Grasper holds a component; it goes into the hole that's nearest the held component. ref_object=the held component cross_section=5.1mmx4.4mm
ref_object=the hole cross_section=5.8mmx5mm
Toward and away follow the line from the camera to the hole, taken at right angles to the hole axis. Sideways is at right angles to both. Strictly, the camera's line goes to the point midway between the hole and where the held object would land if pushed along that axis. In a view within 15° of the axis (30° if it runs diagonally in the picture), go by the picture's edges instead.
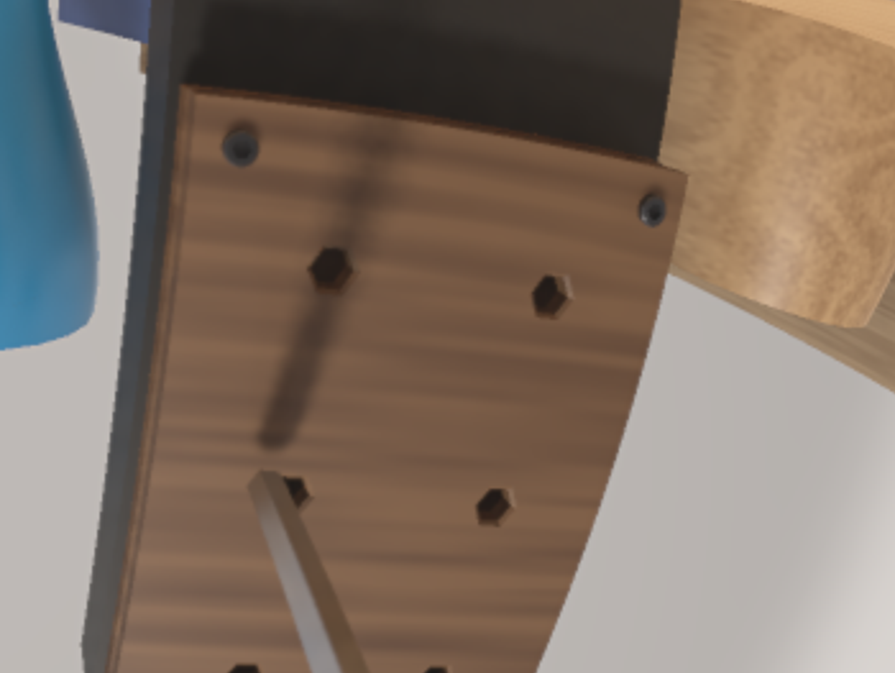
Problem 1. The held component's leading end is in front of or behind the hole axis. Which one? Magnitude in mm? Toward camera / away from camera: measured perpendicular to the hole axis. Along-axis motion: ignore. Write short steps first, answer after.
Tip at [266, 487], hole at [289, 496]
Gap along the axis ≈ 4.1 mm
Pushed straight in, it lands at [258, 471]
Its miss has a component of 36.3 px toward the viewer
Scale that way ≈ 6.6 px/mm
Offset = 36.3 / 6.6 = 5.5 mm
Answer: in front, 5.5 mm
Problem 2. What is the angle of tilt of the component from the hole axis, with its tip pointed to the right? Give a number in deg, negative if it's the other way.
1
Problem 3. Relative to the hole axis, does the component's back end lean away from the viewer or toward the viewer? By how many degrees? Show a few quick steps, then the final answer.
If it were straight, the component would be seen about 32° from end-on
It's seen about 22° from end-on
Its back end leans 32 - 22 = 10° toward the viewer, so its tip points away from the viewer
Answer: toward, 10°
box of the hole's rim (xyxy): [269, 478, 309, 513]
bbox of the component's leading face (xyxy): [247, 469, 285, 504]
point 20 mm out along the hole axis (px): [332, 583]
